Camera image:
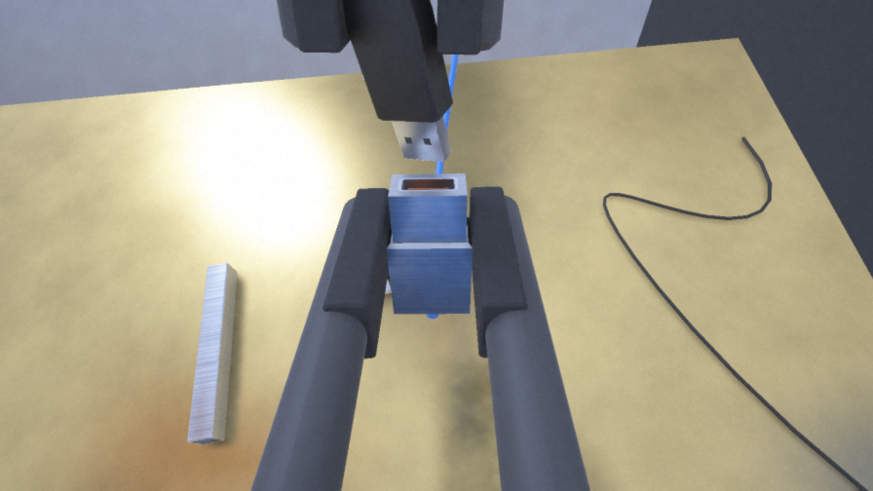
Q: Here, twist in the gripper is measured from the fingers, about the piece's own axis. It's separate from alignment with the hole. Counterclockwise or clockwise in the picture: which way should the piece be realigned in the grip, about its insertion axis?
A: counterclockwise
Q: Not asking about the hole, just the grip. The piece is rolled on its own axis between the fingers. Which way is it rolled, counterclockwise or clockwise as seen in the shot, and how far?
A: Clockwise, 26°
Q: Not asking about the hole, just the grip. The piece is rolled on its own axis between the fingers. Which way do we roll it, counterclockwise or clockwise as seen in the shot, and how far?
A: Counterclockwise, 26°
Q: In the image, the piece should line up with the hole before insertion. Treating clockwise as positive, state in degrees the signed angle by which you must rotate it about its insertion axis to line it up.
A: -27°
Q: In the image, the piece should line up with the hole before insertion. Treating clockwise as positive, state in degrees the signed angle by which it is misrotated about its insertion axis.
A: +27°
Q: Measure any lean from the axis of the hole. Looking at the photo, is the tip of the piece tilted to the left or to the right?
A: To the right.
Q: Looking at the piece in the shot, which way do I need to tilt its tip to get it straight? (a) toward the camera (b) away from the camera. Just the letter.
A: a
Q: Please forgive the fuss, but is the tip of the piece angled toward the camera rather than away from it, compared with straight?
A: No
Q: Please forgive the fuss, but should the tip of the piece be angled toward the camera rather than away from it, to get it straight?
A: Yes
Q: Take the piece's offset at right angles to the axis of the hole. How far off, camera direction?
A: 10 mm too far from the camera.
